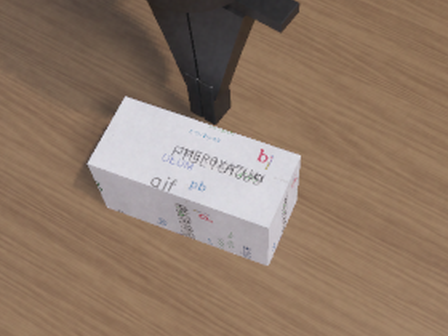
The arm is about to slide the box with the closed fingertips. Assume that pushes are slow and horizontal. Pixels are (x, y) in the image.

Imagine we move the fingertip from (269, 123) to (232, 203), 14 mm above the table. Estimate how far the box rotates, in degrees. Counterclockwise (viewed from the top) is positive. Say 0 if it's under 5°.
-28

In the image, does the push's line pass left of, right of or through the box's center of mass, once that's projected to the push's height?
Right of it

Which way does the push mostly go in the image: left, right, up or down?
down
